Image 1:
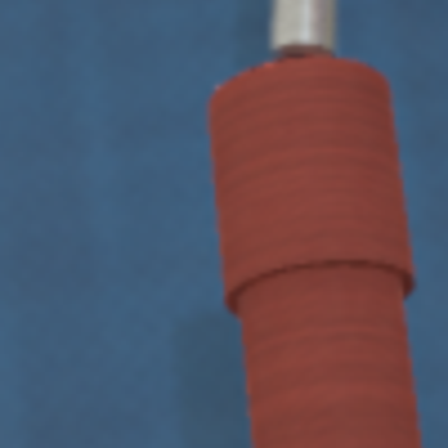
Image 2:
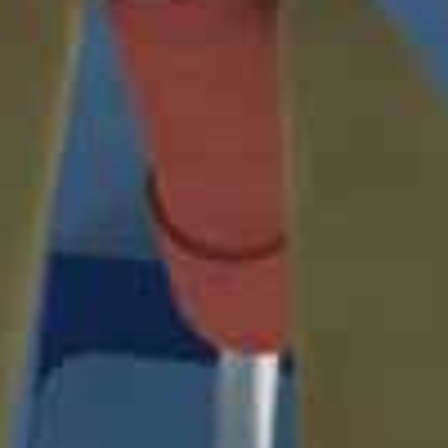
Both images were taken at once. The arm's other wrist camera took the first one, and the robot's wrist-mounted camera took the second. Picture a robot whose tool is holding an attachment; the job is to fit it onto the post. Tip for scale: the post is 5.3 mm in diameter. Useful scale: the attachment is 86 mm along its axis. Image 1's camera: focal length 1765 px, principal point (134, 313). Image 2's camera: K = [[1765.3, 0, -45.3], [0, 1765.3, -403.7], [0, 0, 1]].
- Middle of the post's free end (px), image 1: (302, 64)
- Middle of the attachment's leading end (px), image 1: (298, 97)
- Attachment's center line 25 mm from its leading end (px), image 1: (333, 412)
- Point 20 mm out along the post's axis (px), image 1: (292, 314)
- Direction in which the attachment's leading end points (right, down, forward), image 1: [-0.07, -0.94, 0.33]
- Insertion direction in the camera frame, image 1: [0.06, -0.96, 0.27]
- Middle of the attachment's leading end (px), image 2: (256, 275)
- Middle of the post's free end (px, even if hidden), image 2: (252, 291)
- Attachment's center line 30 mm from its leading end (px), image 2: (210, 80)
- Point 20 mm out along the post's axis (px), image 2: (260, 162)
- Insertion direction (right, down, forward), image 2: [0.08, 0.76, 0.65]
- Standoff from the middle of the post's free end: 0.0028 m
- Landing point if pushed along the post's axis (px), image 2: (255, 292)
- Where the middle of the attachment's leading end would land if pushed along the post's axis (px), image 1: (299, 64)
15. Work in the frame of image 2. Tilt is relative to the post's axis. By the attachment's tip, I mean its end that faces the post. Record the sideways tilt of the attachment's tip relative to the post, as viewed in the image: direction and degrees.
Right, 8°
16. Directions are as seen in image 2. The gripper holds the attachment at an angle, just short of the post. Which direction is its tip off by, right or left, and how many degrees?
Right, 8 degrees
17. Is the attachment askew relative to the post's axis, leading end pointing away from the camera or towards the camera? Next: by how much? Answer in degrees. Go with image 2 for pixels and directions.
Away, 3 deg
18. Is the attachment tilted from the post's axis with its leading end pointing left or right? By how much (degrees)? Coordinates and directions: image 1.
Left, 8 deg
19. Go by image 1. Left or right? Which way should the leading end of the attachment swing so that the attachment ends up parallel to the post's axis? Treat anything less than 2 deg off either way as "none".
Right
